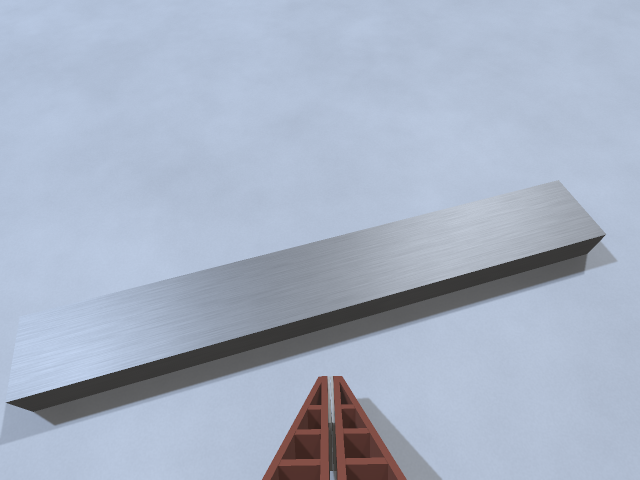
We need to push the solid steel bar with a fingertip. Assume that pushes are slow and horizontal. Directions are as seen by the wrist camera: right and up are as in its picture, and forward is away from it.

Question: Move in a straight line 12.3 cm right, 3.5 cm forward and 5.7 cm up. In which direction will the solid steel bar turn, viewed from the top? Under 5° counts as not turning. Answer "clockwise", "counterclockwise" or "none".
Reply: none

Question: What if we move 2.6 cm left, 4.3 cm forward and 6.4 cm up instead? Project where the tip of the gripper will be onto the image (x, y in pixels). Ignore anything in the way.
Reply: (272, 220)
